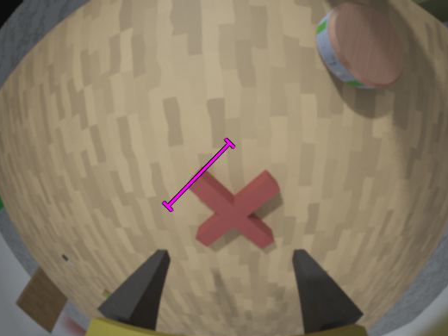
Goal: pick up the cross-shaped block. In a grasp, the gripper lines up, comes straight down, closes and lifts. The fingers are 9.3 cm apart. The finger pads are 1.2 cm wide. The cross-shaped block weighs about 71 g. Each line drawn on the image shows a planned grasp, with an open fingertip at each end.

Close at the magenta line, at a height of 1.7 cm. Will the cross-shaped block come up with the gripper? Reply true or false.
true
